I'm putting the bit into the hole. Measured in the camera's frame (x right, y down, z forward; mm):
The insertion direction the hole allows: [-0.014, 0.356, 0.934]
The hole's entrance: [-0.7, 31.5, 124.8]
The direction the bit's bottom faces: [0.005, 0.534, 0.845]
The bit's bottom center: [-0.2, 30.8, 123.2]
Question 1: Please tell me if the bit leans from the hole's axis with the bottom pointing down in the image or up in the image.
Down
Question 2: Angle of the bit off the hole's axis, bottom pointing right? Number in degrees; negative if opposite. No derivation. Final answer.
1
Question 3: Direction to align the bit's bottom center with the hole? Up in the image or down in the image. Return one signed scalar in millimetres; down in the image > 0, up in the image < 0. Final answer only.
0.0
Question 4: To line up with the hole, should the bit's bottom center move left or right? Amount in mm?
Left, 0.5 mm
